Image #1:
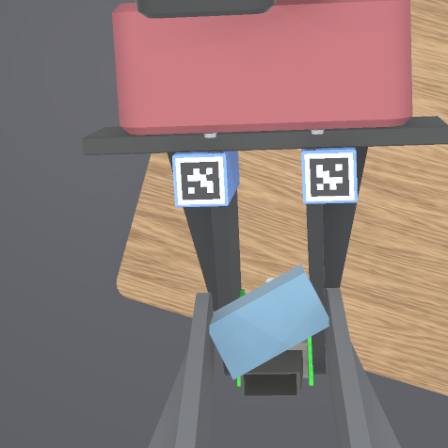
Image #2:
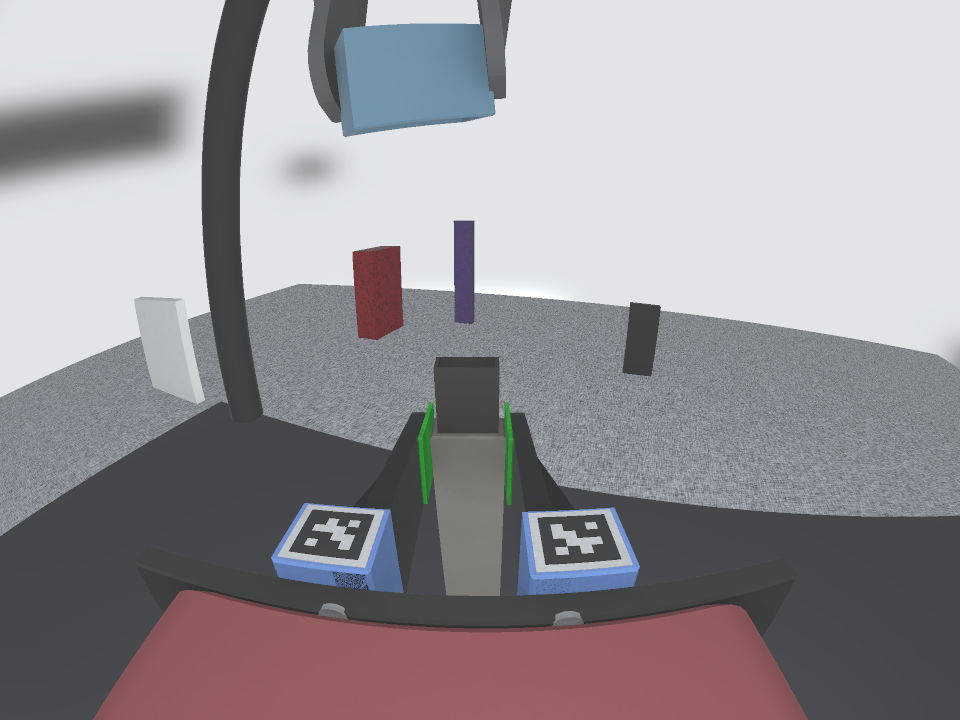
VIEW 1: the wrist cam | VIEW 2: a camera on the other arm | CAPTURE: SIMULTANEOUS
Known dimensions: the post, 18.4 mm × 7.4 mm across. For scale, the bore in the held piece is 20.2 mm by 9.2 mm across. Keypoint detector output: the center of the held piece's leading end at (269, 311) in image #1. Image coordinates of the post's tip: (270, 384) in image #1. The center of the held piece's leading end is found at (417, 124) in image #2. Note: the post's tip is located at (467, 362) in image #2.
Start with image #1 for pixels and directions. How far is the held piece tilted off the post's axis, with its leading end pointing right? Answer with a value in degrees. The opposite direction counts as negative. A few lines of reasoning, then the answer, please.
Leading end at (269, 311)
10 mm back along its center line: (269, 320)
If it were straight, that would be at (265, 324)
The difference has a component of 3.1 px right
At about 4.73 px/mm, that's 3.1 / 4.73 = 0.7 mm
Its tail end leans asin(0.7 / 10) = 4° that way, so its leading end points left
Answer: -4
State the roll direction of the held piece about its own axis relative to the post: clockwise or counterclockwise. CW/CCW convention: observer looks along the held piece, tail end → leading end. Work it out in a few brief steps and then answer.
Across its leading end, its midline runs from (224, 336) to (313, 287)
Matched to the post, that would run from (218, 313) to (319, 309)
So it's rolled about 27° counterclockwise
Answer: Counterclockwise
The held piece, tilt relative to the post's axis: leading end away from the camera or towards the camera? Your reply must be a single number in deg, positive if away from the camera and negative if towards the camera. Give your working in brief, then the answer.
Leading end at (269, 311)
10 mm back along its center line: (269, 320)
If it were straight, that would be at (265, 324)
The difference has a component of 4.8 px towards the camera
At about 4.73 px/mm, that's 4.8 / 4.73 = 1.0 mm
Its tail end leans asin(1.0 / 10) = 6° that way, so its leading end points away from the camera
Answer: 6
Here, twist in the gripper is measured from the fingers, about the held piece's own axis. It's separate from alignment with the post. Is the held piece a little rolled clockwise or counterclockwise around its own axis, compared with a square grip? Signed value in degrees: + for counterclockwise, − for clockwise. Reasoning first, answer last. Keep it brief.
Across its leading end, its midline runs from (224, 336) to (313, 287)
Square in the fingers, that would run from (218, 313) to (319, 309)
So it's rolled about 27° counterclockwise
Answer: 27
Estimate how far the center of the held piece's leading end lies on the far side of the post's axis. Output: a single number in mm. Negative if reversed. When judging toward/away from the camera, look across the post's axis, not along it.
-37.9
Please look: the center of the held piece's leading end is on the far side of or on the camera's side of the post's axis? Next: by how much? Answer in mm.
37.9 mm to the camera's side
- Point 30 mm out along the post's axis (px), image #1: (261, 425)
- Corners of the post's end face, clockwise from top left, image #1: (240, 373), (299, 372), (300, 396), (240, 397)
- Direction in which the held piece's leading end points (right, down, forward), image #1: [-0.03, 0.10, 0.99]
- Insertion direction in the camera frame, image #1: [0.06, 0.02, 1.00]
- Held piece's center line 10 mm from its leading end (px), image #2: (410, 67)
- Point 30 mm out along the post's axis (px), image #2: (465, 257)
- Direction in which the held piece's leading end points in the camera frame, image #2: [0.09, 0.87, 0.48]
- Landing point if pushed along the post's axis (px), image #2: (431, 438)
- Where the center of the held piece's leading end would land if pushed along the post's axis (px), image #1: (285, 261)
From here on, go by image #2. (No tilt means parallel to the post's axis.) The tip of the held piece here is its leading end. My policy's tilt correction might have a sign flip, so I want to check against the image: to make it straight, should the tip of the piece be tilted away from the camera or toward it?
The tip should be tilted toward the camera.
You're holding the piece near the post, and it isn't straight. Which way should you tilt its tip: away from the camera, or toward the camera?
toward
